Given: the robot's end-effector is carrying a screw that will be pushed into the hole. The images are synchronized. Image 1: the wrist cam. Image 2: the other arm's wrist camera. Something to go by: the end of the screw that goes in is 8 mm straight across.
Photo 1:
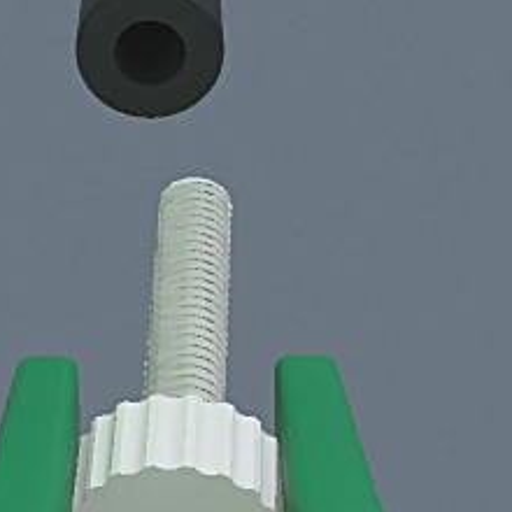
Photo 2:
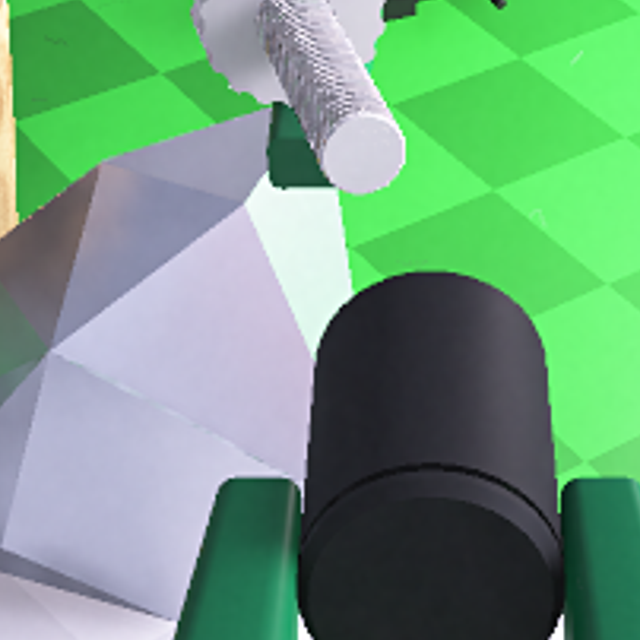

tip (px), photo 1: [195, 202]
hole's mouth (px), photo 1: [149, 53]
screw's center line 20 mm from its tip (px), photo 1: [187, 341]
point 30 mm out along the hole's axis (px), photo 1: [147, 172]
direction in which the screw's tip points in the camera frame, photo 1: [0.07, -0.60, 0.80]
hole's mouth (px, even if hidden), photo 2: [430, 369]
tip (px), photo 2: [363, 155]
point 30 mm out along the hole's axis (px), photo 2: [430, 186]
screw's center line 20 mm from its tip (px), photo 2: [321, 72]
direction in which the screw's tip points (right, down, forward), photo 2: [0.23, 0.34, -0.91]
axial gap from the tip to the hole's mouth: 26 mm
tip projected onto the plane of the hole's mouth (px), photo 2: [354, 314]
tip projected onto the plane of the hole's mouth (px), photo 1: [191, 95]
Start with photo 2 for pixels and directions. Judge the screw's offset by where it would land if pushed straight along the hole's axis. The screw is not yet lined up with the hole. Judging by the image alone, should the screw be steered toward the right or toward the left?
Toward the right
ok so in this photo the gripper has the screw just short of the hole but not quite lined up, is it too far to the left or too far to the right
too far to the left
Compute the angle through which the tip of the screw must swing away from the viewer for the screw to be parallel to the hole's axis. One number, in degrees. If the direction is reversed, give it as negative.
4
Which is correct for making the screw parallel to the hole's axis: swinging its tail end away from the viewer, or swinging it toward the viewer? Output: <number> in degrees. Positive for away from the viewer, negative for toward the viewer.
-4
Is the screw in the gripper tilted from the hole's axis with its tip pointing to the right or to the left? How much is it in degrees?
13 degrees right
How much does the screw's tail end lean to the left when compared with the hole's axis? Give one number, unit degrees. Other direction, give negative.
13
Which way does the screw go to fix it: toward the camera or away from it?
Away from the camera, 5 mm.
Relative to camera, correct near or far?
Far
